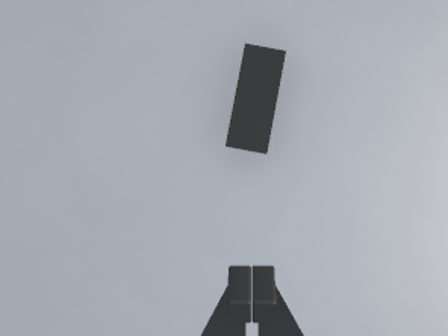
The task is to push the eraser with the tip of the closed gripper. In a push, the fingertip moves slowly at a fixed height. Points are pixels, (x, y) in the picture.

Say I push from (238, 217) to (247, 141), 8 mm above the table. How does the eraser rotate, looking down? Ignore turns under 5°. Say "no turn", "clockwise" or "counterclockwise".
no turn
